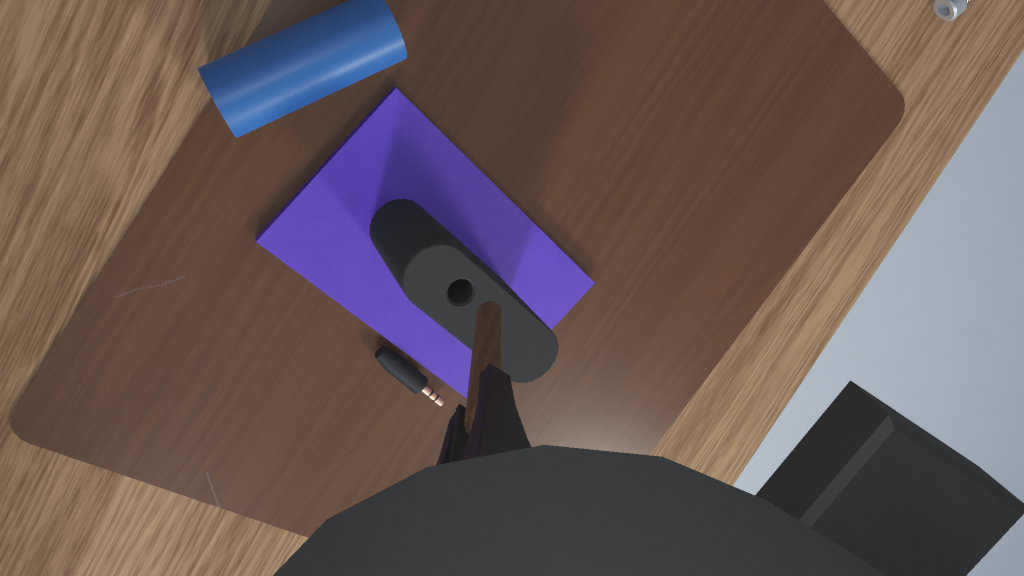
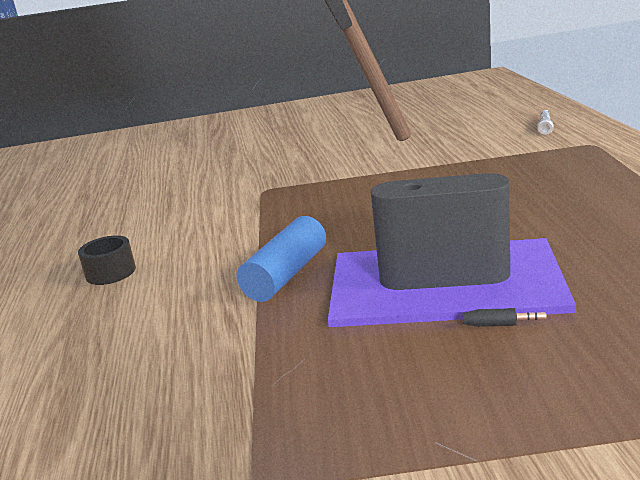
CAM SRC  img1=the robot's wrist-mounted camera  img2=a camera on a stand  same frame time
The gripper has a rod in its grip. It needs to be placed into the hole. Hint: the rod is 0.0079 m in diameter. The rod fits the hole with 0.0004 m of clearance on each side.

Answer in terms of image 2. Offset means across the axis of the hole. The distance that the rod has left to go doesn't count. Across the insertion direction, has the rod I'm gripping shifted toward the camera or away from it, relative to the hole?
It has shifted away from the camera.
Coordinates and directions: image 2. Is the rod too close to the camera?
No.
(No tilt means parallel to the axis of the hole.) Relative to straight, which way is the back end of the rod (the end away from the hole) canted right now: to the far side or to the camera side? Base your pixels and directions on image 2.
Camera side
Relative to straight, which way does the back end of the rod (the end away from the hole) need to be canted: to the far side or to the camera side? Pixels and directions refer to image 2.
Far side
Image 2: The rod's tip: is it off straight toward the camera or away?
Away, by 9°.
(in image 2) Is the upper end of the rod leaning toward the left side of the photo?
Yes
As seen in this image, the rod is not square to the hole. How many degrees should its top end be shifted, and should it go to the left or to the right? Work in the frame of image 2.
20 degrees, to the right
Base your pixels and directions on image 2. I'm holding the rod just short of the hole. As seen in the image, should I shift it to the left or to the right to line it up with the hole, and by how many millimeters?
To the right, 1.6 mm
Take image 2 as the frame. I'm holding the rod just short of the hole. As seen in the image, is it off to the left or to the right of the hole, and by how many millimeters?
To the left, 1.6 mm
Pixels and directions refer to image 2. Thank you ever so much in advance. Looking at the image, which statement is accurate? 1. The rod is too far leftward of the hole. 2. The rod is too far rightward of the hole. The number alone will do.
1
